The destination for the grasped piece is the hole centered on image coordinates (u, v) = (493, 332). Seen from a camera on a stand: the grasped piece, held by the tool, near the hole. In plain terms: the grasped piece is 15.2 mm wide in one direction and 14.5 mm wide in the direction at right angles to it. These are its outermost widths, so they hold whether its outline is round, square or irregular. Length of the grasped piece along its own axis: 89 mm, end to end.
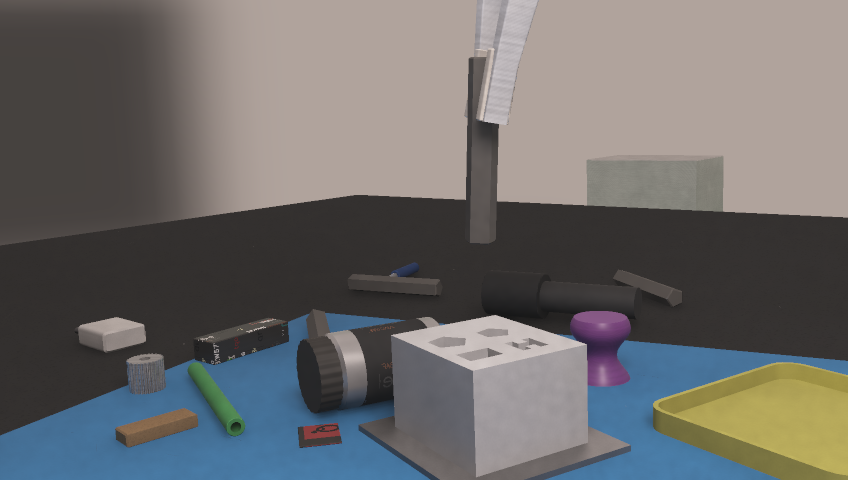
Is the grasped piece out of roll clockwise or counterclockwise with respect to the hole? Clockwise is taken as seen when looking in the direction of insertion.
clockwise
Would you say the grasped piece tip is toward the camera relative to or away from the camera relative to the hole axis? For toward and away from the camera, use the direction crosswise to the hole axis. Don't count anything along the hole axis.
away
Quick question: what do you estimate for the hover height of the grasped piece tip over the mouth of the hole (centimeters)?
4.4 cm
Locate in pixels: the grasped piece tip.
(480, 242)
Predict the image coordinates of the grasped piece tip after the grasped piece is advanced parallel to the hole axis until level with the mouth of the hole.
(482, 328)
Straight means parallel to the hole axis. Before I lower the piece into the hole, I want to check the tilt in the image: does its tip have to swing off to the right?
Yes
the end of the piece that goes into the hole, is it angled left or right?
left
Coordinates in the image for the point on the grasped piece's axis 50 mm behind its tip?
(482, 140)
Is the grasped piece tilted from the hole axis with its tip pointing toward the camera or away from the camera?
away
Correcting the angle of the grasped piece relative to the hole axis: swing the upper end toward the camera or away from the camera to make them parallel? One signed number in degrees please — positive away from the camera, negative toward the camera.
3
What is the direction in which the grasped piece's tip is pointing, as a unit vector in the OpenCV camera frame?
[-0.01, 0.98, 0.20]
